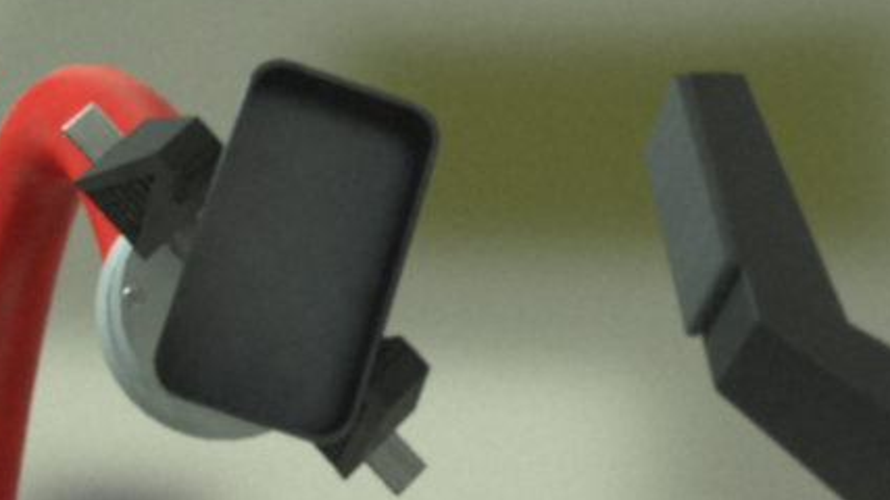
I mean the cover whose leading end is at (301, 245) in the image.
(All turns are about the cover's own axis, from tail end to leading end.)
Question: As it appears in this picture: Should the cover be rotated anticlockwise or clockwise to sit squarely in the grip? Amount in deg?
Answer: clockwise, 29°
